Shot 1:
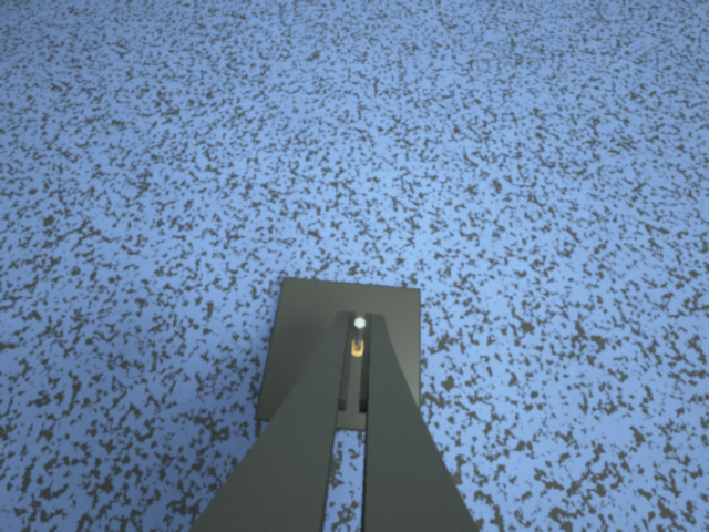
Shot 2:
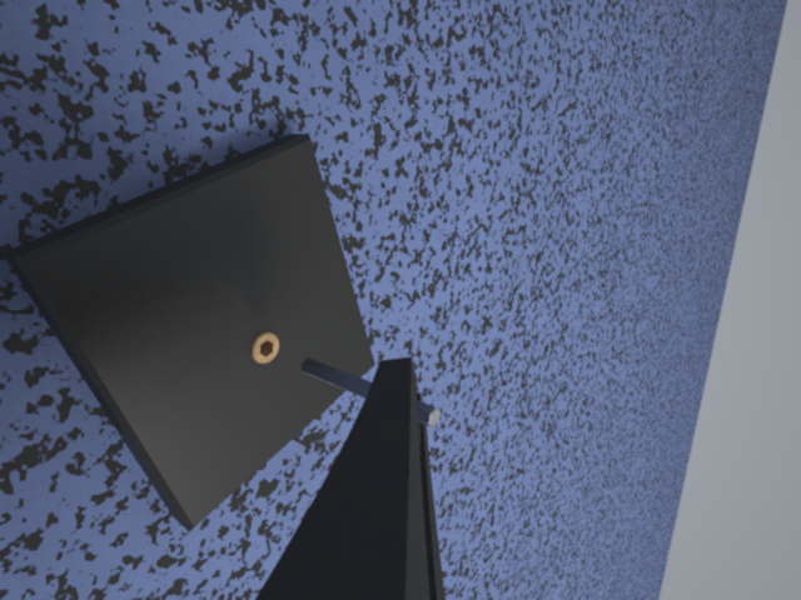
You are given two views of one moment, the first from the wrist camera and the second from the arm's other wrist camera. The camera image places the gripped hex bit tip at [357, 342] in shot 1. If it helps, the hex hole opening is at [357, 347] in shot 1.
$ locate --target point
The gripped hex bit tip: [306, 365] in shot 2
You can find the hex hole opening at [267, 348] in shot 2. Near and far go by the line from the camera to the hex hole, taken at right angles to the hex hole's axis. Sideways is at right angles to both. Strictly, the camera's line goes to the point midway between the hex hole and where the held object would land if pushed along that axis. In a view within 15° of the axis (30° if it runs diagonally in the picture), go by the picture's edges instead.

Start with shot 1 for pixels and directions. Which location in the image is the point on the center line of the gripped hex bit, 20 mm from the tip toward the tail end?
[358, 333]
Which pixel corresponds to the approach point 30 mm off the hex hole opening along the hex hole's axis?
[358, 336]
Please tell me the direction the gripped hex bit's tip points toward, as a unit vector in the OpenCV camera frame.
[-0.01, 0.41, 0.91]
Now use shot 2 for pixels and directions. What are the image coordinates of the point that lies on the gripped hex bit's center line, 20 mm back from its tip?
[365, 389]
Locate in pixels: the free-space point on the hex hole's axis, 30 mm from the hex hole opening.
[345, 380]
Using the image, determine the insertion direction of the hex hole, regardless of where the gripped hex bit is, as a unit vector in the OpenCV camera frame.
[-0.76, -0.18, 0.63]
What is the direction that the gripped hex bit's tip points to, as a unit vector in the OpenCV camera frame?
[-0.76, -0.18, 0.63]
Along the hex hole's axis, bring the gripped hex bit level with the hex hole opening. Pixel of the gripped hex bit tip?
[266, 349]
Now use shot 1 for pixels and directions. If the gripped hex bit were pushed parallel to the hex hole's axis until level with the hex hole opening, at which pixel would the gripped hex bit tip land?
[357, 347]
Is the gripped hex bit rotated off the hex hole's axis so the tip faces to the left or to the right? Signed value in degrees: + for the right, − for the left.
0
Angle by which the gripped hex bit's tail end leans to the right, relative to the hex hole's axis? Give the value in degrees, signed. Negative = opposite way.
0
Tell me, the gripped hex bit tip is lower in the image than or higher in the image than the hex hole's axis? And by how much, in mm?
0.2 mm lower
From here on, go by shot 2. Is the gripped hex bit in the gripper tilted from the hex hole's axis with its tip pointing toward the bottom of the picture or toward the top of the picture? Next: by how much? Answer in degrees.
0°
